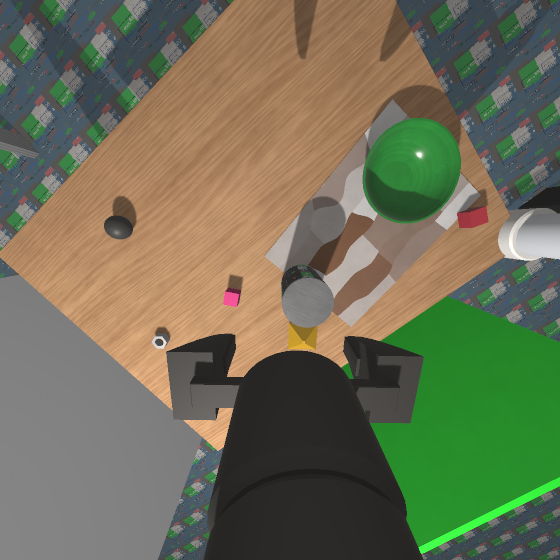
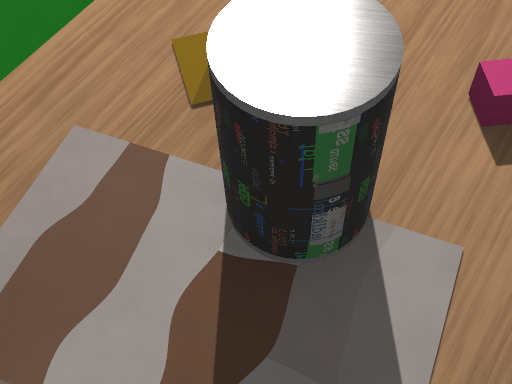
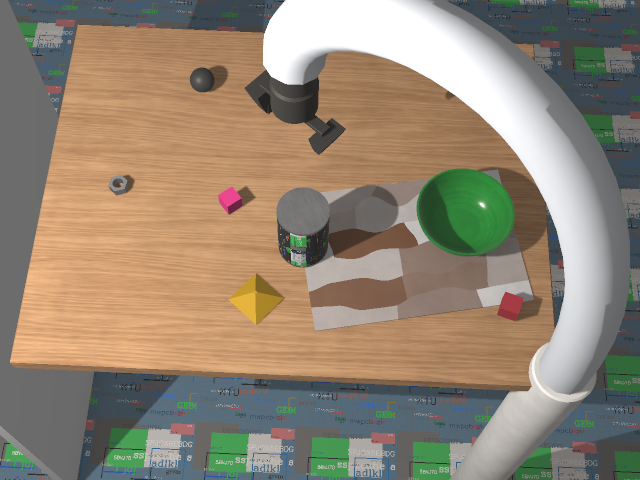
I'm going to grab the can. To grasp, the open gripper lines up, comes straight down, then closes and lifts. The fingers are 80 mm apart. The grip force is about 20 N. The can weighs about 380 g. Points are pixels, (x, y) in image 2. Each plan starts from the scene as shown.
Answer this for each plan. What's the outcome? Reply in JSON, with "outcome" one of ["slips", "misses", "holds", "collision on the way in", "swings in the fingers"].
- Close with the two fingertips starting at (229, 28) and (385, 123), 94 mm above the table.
{"outcome": "holds"}
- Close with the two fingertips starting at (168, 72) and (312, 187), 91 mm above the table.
{"outcome": "slips"}
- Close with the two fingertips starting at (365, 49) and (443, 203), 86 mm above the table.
{"outcome": "collision on the way in"}
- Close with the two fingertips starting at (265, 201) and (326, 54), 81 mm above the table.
{"outcome": "collision on the way in"}
